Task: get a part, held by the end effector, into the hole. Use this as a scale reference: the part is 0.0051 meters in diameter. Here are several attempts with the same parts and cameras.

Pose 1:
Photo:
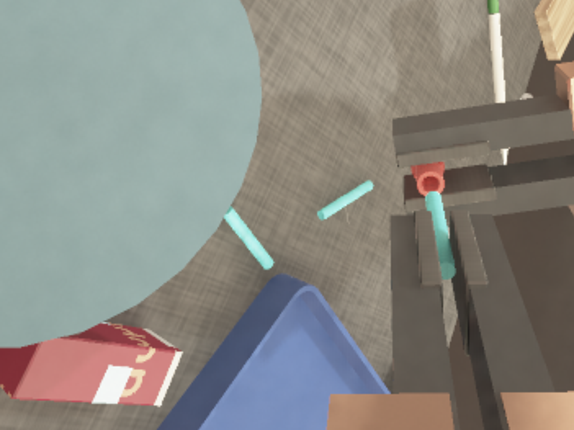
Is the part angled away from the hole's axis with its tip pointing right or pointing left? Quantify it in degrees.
0°

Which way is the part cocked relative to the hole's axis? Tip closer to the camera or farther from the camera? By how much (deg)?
0°
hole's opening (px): (430, 184)
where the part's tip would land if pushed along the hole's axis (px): (430, 184)
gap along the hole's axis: 1.0 cm

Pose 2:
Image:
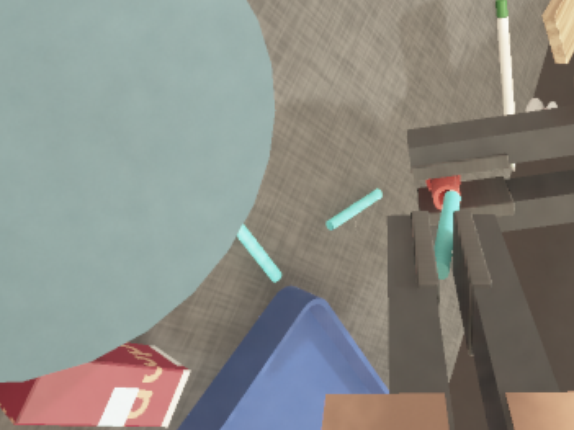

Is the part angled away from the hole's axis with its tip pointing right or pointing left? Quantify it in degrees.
right, 11°
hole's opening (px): (447, 198)
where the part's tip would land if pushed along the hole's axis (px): (451, 192)
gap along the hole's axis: 0.3 cm

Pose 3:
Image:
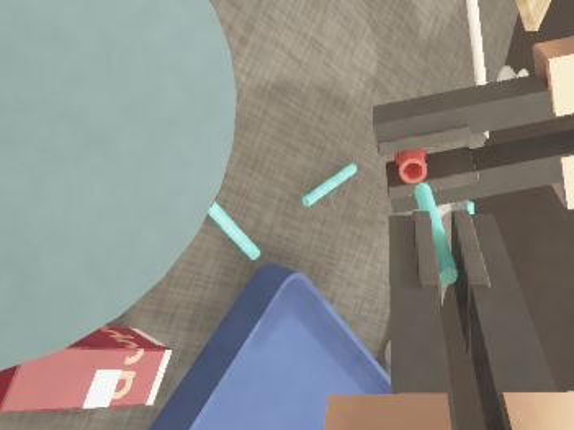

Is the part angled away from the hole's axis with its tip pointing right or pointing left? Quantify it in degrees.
left, 3°

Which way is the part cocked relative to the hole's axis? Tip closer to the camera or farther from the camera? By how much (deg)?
closer, 5°
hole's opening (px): (413, 171)
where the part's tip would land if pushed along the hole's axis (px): (418, 174)
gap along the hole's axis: 1.0 cm

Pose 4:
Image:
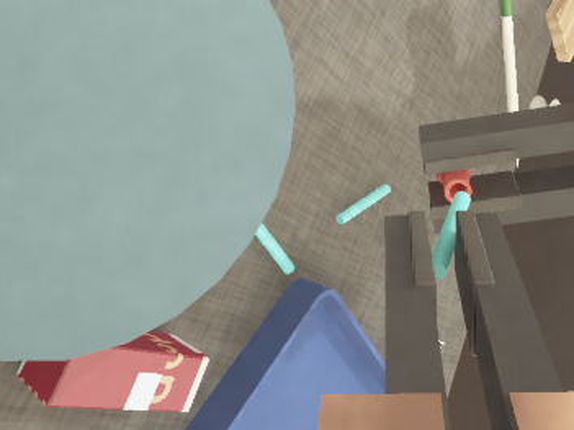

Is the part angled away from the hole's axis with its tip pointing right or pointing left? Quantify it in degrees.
right, 17°
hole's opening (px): (458, 191)
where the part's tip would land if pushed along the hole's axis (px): (457, 182)
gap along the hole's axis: 1.1 cm

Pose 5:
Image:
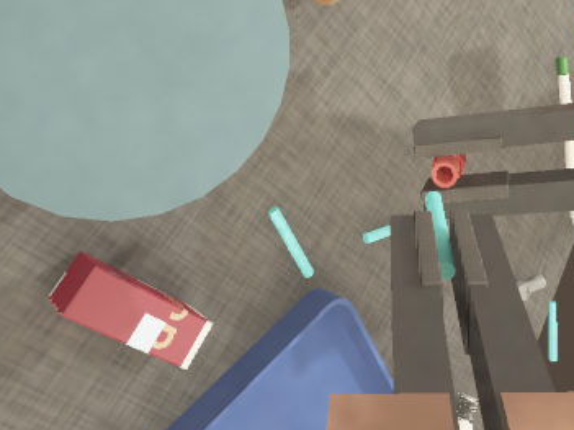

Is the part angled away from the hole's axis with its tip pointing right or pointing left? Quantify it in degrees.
left, 14°

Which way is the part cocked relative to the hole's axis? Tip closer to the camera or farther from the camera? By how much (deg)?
closer, 7°
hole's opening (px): (444, 174)
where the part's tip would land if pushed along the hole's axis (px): (440, 179)
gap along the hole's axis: 2.2 cm

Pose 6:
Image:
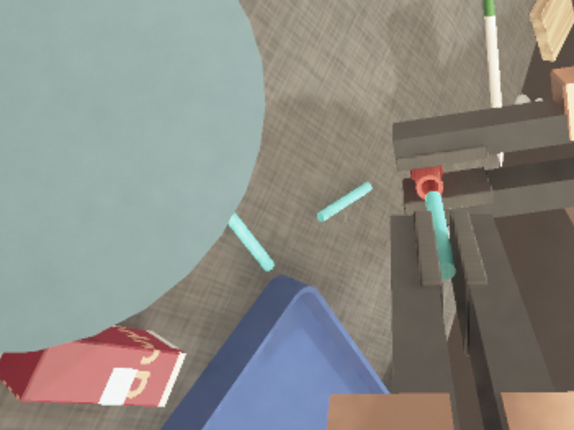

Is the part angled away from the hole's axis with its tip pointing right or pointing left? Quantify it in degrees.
0°

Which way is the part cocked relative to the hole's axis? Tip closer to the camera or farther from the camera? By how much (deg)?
0°
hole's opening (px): (429, 187)
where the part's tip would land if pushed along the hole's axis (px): (429, 179)
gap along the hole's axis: 1.3 cm

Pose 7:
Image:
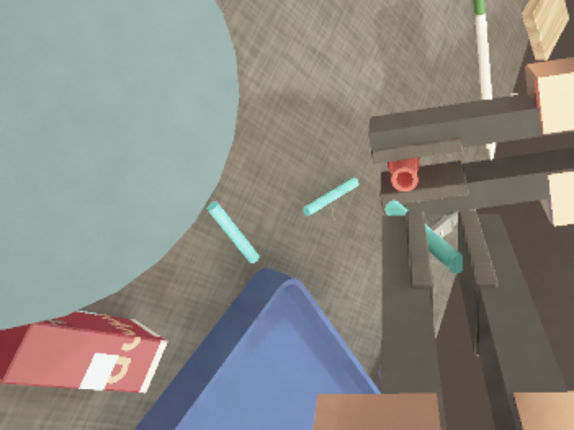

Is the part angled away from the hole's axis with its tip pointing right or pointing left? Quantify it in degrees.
left, 25°

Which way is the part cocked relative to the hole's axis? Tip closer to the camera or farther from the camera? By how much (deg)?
farther, 4°
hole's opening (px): (404, 179)
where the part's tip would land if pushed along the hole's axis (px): (391, 179)
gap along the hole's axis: 2.0 cm

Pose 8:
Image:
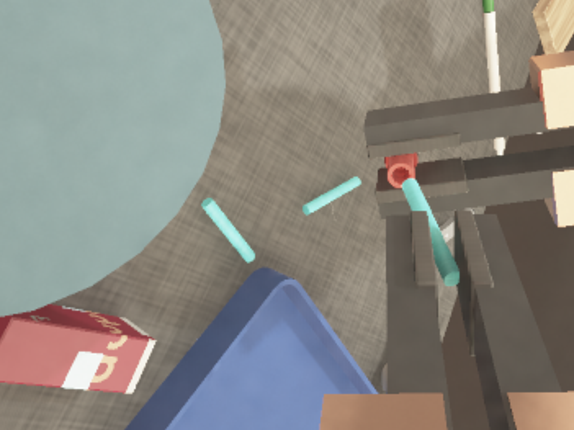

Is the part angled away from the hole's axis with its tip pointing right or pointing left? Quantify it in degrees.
left, 16°

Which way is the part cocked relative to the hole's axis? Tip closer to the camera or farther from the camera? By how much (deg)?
closer, 14°
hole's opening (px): (401, 175)
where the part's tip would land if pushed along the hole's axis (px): (408, 169)
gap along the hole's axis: 1.1 cm
